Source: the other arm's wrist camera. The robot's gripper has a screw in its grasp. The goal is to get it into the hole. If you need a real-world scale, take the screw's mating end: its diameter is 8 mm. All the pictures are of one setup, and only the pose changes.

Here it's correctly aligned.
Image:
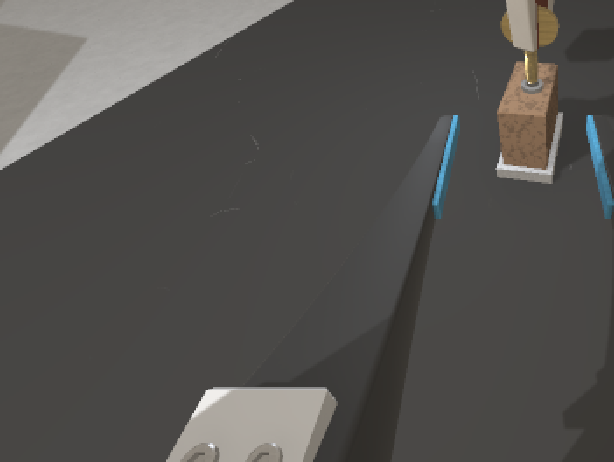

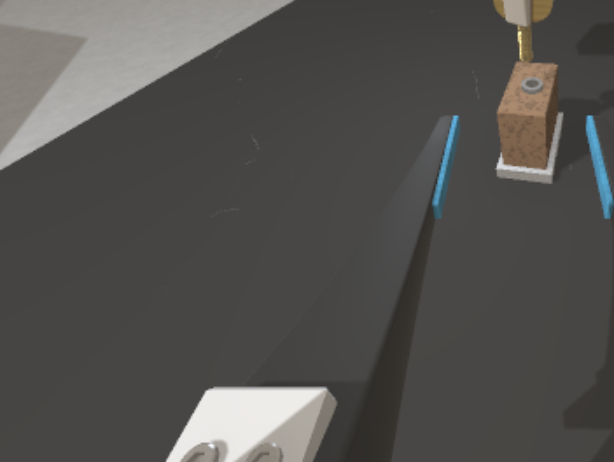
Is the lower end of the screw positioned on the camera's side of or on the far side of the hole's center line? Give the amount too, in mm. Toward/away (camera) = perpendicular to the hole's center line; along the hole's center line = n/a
Far side, 1.9 mm
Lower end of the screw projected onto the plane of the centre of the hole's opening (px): [527, 82]

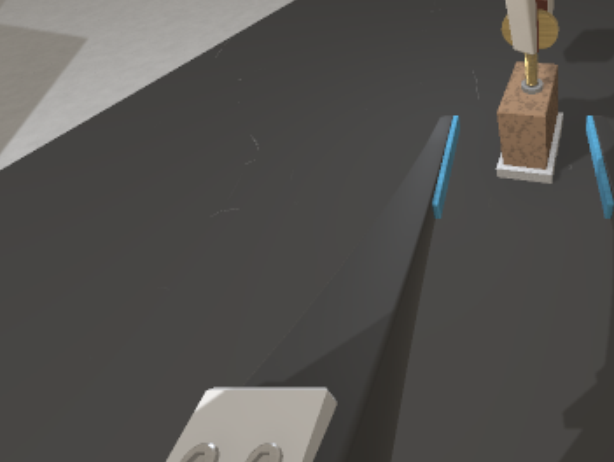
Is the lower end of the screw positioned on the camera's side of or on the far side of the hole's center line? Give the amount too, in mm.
Far side, 0.1 mm
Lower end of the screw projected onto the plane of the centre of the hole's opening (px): [532, 83]

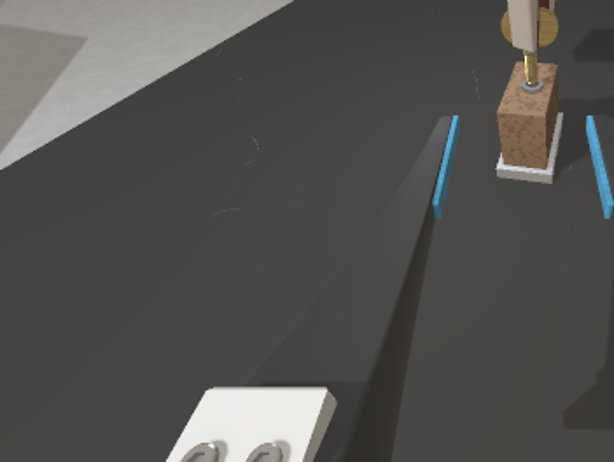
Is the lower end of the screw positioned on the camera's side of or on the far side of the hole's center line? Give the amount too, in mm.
Camera's side, 0.1 mm
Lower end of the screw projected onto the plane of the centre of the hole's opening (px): [531, 83]

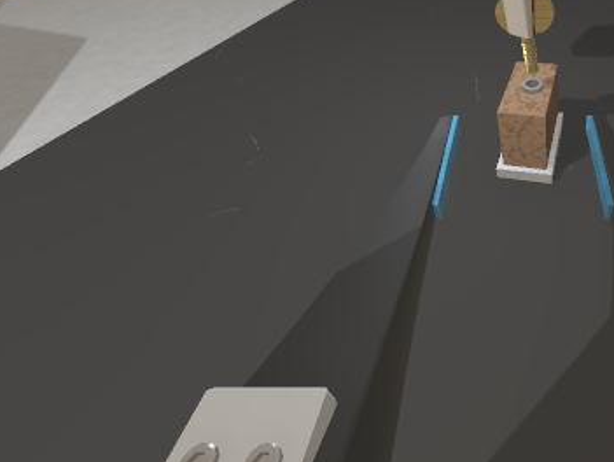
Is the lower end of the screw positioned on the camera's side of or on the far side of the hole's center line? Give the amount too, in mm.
Camera's side, 3.3 mm
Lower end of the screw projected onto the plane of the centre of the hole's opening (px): [532, 86]

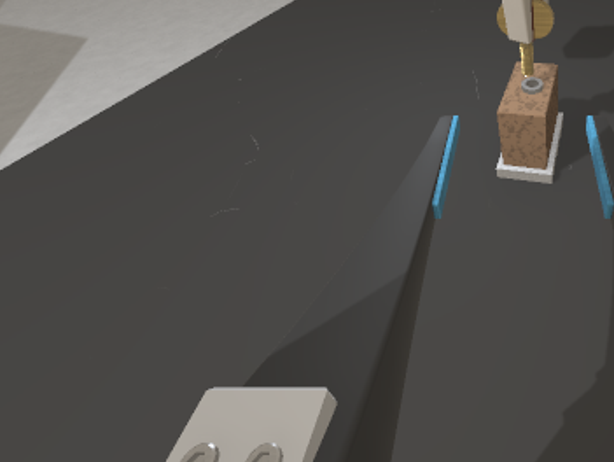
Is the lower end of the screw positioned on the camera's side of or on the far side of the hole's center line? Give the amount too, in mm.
Far side, 3.7 mm
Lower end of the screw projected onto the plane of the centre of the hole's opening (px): [528, 80]
